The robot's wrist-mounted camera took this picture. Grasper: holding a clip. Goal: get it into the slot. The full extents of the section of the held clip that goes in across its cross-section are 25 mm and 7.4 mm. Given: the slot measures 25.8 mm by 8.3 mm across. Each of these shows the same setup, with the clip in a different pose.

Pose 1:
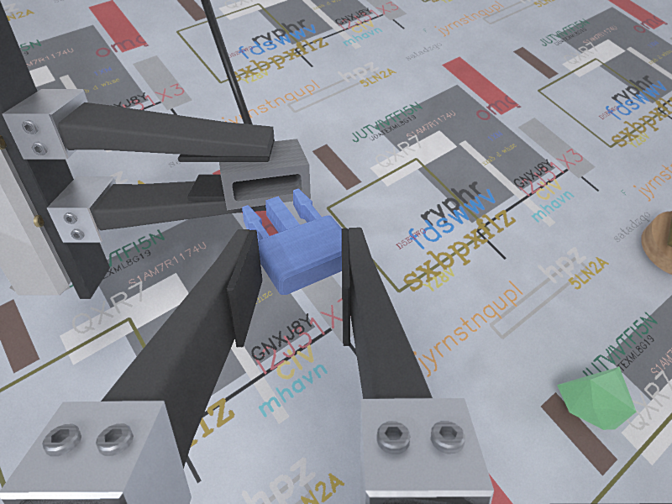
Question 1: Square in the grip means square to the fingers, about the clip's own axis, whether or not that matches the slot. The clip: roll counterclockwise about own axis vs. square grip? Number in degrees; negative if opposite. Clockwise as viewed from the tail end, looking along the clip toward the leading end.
-7
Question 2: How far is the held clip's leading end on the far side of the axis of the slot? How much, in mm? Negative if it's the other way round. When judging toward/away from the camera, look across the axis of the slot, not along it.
+2.1
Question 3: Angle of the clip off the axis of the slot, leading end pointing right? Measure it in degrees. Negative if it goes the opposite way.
-15
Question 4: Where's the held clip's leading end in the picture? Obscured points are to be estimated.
(271, 205)
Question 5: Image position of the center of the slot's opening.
(267, 187)
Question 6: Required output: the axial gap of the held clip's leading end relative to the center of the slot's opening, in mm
9.3 mm

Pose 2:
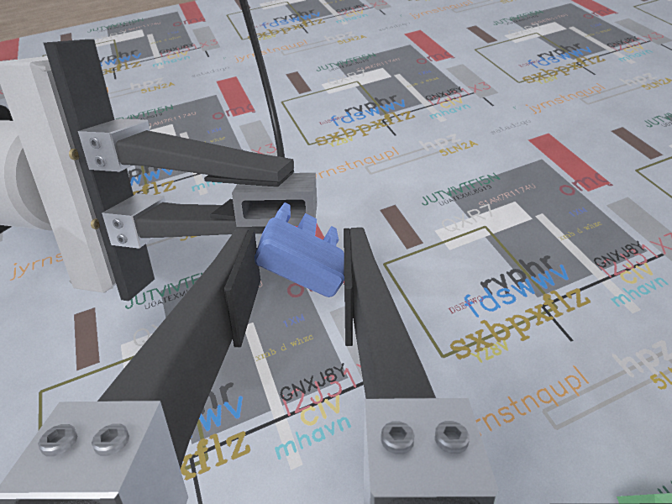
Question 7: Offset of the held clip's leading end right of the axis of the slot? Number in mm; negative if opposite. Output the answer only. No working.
+13.8
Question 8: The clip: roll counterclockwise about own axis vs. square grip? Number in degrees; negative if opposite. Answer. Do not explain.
-30
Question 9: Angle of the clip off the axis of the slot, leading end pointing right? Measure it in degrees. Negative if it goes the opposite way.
0
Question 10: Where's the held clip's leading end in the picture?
(306, 223)
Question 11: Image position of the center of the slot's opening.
(274, 209)
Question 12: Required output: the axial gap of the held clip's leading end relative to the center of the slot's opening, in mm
11.5 mm

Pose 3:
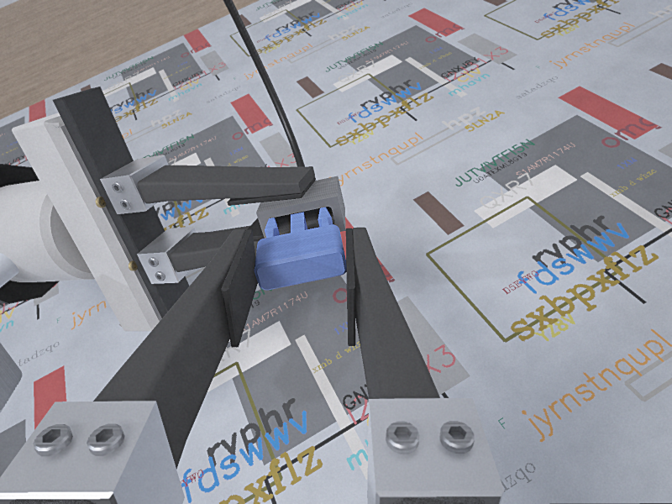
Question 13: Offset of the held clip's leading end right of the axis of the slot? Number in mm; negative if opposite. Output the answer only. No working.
-0.8
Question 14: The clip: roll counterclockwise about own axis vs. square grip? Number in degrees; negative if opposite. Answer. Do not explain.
+9
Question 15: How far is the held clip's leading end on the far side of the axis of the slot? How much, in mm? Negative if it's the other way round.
-1.7
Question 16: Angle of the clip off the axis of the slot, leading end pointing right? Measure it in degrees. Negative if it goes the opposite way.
-6
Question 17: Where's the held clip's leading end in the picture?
(299, 221)
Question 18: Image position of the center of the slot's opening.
(301, 221)
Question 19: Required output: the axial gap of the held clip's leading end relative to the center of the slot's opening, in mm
3.7 mm

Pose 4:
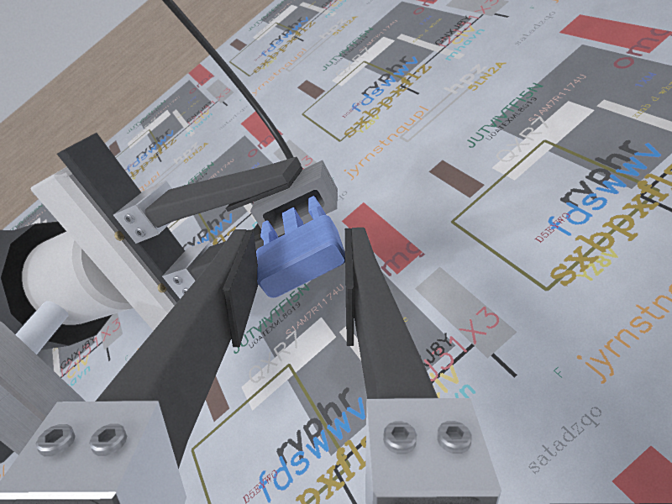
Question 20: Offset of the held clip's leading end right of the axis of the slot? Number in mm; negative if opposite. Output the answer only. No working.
+0.2
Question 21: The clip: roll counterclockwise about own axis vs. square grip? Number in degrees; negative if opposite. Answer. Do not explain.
+25
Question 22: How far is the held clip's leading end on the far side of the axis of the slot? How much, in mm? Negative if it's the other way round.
-2.8
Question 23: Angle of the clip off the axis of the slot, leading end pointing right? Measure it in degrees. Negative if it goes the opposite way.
-11
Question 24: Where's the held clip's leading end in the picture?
(292, 216)
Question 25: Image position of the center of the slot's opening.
(293, 210)
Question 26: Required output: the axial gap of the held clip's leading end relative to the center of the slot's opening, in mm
12.6 mm

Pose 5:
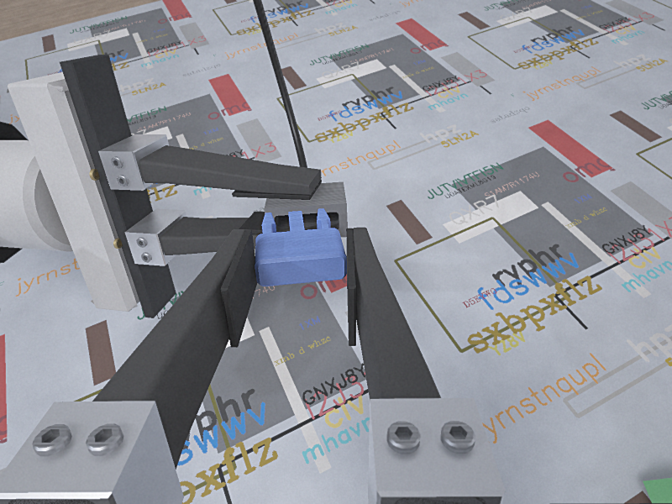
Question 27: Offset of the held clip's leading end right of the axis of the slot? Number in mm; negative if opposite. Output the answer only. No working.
-4.6
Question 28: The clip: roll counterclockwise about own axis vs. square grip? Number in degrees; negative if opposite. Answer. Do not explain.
0
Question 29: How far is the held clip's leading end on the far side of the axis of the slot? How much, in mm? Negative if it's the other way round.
-4.5
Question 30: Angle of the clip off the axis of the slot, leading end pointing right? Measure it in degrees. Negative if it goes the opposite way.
-6
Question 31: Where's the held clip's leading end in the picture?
(295, 219)
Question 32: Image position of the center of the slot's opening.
(307, 223)
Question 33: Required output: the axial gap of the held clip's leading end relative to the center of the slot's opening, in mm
6.5 mm

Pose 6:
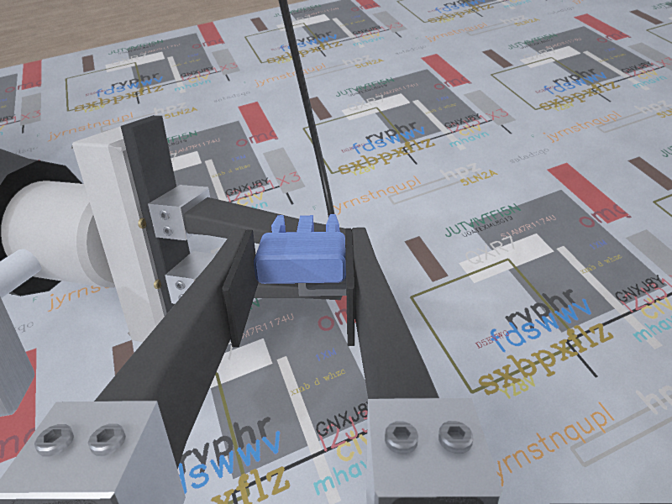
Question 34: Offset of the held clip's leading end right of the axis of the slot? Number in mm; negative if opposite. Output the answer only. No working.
-13.2
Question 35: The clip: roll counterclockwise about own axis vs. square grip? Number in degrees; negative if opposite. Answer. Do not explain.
0
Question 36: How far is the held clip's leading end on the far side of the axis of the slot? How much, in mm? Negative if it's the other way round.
-30.1
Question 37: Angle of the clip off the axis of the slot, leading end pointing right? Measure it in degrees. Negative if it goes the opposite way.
0
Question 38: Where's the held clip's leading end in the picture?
(307, 223)
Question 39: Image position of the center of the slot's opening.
(335, 281)
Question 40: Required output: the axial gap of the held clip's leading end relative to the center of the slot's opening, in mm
8.1 mm

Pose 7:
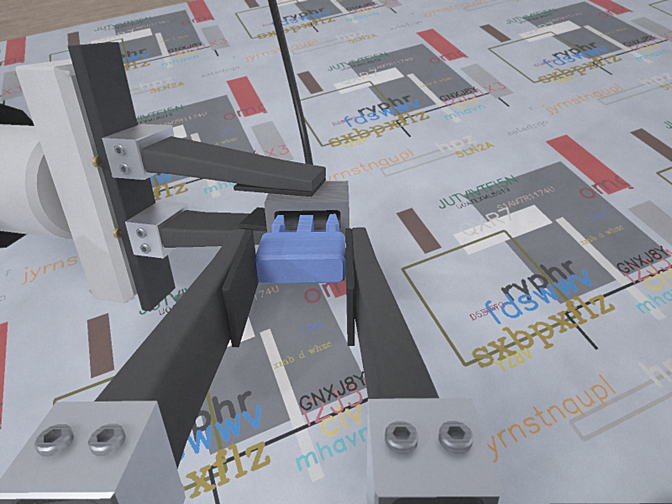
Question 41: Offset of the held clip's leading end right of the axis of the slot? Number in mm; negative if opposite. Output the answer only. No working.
0.0
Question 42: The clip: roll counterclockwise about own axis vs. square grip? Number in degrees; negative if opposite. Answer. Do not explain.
0
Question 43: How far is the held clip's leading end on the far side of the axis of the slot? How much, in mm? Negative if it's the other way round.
0.0
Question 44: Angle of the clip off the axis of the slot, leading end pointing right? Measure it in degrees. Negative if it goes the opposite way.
0
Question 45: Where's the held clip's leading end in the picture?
(307, 223)
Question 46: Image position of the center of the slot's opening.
(307, 220)
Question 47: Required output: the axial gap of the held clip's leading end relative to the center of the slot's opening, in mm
2.8 mm

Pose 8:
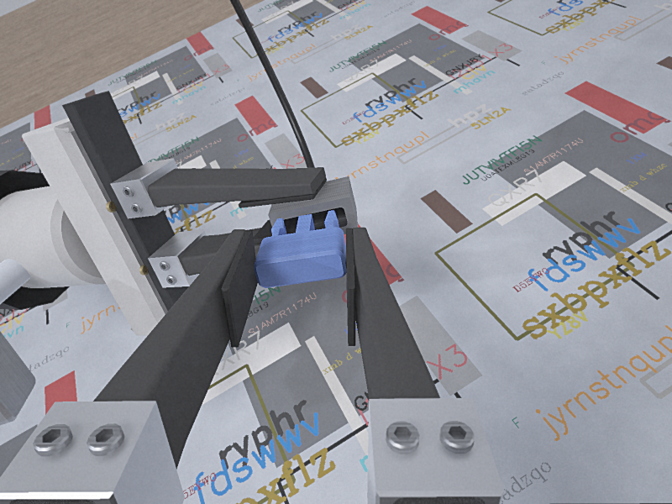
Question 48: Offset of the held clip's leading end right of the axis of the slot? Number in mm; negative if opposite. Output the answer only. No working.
-2.4
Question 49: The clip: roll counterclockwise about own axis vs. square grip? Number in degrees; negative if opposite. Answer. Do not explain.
+8
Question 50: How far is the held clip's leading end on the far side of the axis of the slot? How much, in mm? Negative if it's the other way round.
-0.6
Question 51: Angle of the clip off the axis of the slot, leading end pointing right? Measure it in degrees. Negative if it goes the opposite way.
0
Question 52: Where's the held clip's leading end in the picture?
(307, 223)
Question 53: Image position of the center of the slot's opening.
(313, 223)
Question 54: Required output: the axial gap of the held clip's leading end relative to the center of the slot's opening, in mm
2.2 mm
